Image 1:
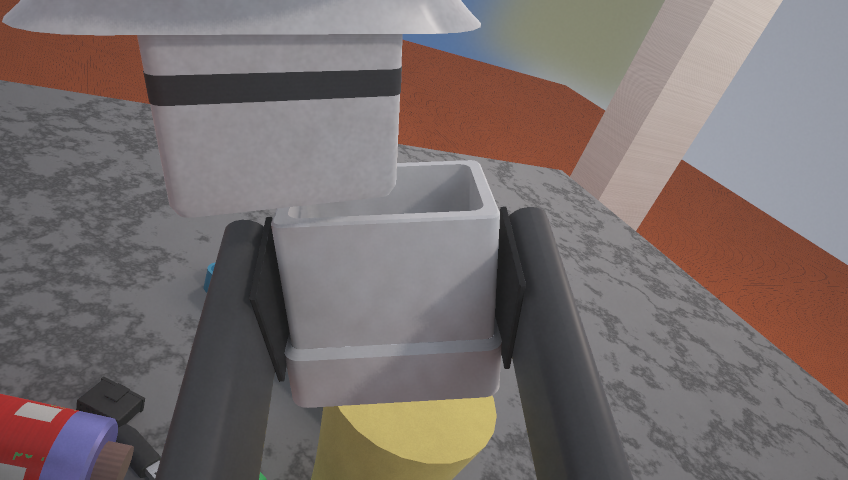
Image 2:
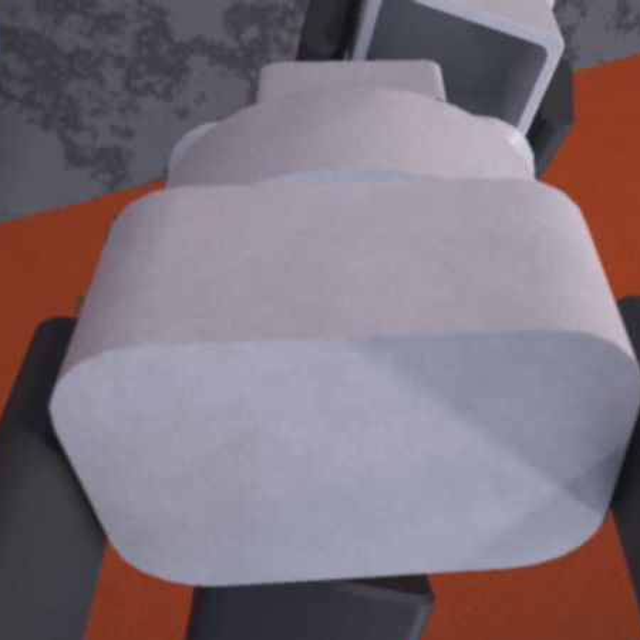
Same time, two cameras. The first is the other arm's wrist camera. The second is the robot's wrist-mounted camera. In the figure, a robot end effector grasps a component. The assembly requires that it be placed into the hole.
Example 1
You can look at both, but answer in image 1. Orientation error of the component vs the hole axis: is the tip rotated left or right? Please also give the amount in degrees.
Left, 5°
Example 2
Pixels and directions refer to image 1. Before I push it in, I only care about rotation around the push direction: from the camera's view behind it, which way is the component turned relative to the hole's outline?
Counterclockwise
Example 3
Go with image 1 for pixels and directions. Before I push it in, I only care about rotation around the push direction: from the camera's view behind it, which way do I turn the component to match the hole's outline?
Clockwise
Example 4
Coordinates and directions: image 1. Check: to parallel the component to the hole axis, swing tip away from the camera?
No
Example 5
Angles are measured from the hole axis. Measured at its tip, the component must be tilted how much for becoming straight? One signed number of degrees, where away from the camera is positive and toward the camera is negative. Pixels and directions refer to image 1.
-3°
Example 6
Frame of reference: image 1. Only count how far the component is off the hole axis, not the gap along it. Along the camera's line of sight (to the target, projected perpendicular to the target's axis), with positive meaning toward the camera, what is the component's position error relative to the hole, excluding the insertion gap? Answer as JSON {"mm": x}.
{"mm": 7.7}
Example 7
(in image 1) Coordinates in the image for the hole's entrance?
x=386, y=188
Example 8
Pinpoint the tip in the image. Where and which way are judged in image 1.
x=281, y=178
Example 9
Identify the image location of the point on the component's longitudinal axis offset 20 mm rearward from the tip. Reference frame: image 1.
x=272, y=41
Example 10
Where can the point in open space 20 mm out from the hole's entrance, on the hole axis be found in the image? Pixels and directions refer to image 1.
x=379, y=70
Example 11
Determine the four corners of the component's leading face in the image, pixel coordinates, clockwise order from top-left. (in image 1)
x=177, y=162, x=359, y=148, x=393, y=195, x=177, y=219
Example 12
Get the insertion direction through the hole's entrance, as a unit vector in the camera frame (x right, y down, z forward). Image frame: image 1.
[0.02, 0.88, 0.48]
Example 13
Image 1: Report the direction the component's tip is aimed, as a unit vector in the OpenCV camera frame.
[-0.07, 0.86, 0.51]
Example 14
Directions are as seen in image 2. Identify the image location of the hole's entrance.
x=450, y=74
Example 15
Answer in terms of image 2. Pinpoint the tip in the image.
x=353, y=111
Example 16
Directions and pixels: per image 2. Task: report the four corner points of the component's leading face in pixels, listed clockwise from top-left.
x=265, y=62, x=435, y=59, x=432, y=154, x=278, y=158
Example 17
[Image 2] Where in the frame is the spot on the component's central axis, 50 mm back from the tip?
x=356, y=292
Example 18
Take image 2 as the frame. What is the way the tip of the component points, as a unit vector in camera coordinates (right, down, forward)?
[-0.08, -0.70, 0.71]
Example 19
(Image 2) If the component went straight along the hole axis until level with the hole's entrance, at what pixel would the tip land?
x=355, y=95
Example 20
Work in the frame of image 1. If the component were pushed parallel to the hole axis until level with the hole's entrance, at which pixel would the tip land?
x=287, y=217
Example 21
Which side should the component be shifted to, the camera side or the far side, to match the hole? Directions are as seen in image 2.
The camera side, 5.2 mm.
